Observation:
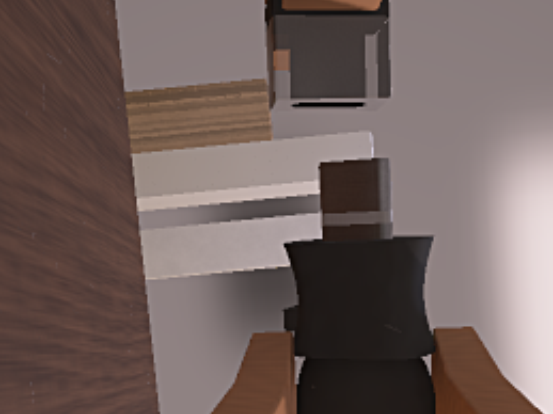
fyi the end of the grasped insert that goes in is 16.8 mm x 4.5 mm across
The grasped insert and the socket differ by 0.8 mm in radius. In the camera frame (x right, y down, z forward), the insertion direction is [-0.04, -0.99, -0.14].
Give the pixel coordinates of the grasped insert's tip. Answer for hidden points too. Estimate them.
[353, 160]

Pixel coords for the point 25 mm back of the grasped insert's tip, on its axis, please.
[358, 274]

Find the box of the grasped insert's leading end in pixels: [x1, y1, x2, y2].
[320, 157, 388, 162]

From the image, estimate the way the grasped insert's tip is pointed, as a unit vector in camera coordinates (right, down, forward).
[-0.06, -0.97, -0.23]

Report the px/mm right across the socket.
4.2

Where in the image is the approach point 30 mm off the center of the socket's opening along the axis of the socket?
[333, 231]

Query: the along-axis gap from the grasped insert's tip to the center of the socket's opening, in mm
15.8

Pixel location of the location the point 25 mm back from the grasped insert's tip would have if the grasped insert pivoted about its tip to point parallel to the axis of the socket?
[357, 274]

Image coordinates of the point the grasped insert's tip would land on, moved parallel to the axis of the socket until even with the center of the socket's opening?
[351, 85]

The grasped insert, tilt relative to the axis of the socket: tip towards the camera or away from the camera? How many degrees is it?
5.4 deg towards

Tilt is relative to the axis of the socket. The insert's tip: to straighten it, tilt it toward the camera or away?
Away, by 5.4°.

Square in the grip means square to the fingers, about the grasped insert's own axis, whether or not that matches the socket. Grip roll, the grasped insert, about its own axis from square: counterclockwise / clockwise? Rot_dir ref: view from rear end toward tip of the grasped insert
Counterclockwise

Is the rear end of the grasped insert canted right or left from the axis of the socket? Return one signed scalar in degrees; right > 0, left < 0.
+0.9

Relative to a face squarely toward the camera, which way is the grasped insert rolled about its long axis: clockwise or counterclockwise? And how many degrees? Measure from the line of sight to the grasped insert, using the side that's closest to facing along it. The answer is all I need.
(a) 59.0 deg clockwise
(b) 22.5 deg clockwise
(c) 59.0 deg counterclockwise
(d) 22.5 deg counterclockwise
d

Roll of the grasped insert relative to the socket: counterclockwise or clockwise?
Counterclockwise

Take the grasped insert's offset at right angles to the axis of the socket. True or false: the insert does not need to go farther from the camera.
False

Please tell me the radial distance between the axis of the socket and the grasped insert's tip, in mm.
20.4
